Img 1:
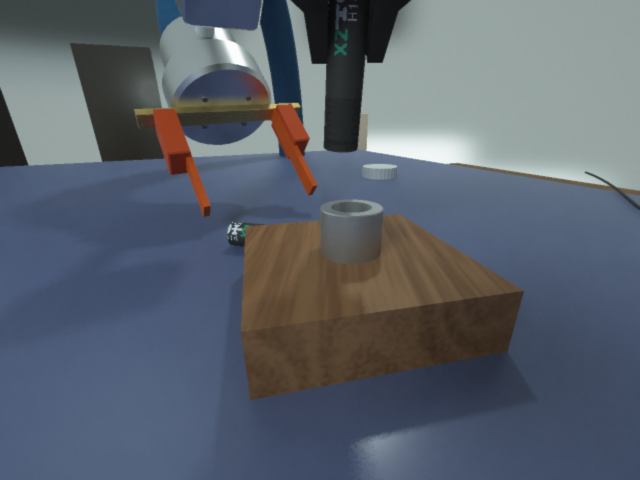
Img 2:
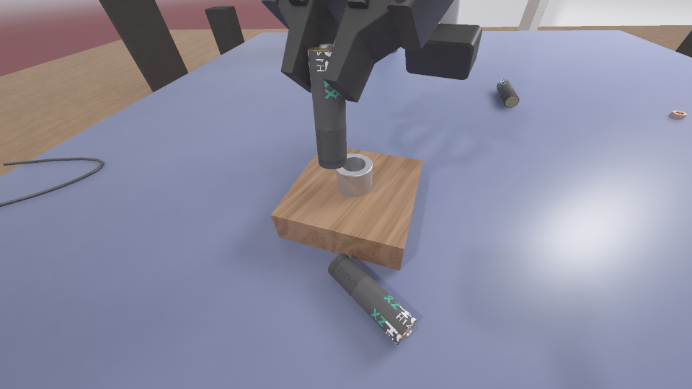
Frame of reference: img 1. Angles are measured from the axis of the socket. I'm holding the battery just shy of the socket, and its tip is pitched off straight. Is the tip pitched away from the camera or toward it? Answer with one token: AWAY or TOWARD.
AWAY
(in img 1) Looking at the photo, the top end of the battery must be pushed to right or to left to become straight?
left
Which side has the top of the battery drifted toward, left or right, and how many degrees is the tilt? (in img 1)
Right, 3°
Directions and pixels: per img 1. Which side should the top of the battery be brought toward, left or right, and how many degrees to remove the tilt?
Left, 3°
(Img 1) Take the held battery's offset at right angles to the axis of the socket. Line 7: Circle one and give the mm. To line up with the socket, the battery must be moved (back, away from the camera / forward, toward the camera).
Forward, toward the camera, 24.5 mm
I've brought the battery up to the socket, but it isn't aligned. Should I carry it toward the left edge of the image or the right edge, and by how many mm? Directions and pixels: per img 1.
The right edge, 4.6 mm
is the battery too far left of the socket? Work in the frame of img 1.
yes
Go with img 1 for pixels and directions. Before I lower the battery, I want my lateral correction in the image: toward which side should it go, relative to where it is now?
The right.
